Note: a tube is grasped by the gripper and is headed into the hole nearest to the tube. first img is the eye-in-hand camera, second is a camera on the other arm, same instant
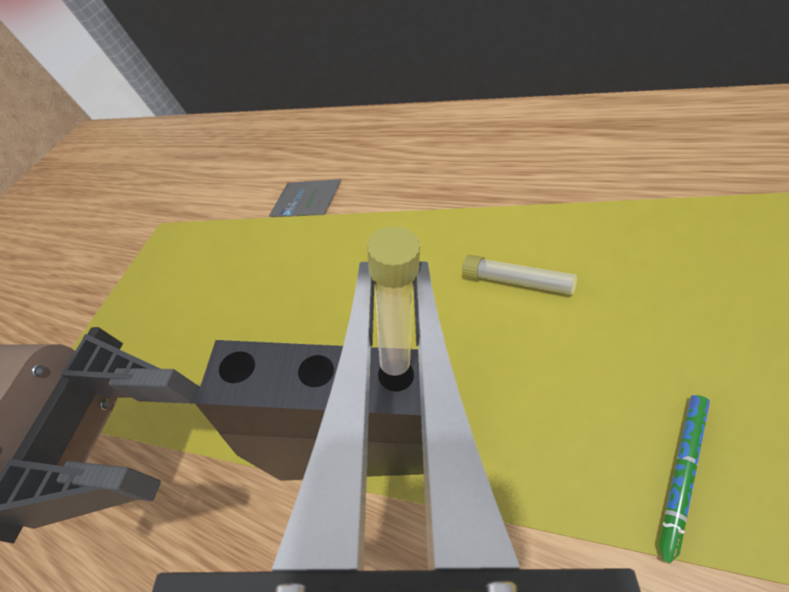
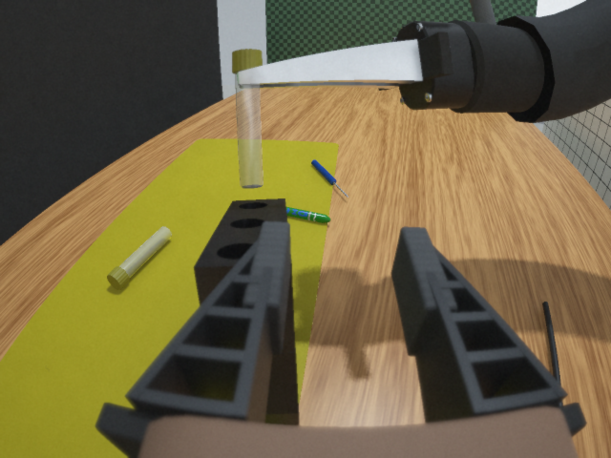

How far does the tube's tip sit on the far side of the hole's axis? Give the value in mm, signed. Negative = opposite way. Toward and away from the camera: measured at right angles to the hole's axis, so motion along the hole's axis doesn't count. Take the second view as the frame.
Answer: -1
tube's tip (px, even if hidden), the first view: [394, 362]
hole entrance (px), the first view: [396, 374]
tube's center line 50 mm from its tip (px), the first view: [394, 290]
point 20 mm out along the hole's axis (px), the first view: [396, 351]
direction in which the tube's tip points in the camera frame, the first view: [0.00, 0.60, 0.80]
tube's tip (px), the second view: [251, 186]
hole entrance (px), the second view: [253, 205]
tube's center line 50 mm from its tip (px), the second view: [247, 92]
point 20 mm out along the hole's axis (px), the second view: [251, 169]
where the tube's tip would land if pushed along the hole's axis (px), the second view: [252, 205]
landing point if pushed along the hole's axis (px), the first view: [394, 374]
